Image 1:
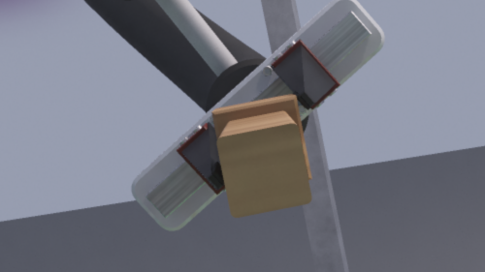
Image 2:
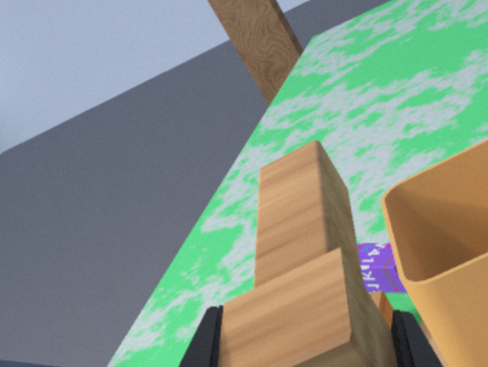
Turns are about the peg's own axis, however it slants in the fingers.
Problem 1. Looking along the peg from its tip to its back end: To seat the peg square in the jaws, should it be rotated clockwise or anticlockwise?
anticlockwise
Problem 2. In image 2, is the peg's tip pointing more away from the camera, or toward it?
away
